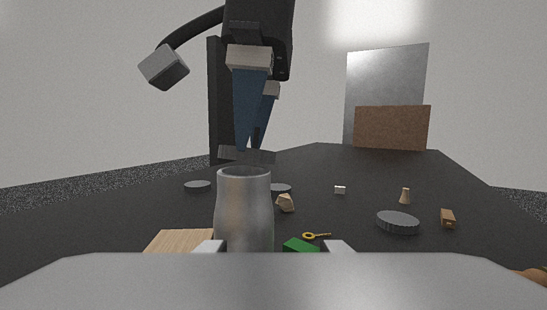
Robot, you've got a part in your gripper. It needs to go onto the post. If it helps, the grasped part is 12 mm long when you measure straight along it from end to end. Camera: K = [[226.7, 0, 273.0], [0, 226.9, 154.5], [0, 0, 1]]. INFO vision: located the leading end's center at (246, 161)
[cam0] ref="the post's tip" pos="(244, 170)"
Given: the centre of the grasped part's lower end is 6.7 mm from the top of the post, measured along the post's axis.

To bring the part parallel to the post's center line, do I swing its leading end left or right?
Right

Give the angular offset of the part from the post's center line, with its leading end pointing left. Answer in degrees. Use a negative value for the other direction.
7

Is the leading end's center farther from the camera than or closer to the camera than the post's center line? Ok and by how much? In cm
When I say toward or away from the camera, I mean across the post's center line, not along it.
Can't tell exactly from this view: probably between 0.4 cm farther and 2.2 cm farther. I'd look again from closer, or from another side.

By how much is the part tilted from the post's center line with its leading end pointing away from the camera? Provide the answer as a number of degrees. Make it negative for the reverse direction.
-9

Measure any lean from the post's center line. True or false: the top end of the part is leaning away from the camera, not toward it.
True

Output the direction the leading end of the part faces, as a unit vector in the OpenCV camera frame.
[-0.12, 0.99, -0.03]

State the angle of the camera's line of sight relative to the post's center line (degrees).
78

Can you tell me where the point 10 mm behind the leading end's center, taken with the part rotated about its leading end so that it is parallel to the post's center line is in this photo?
(246, 151)

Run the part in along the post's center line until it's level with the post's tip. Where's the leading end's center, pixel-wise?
(246, 167)
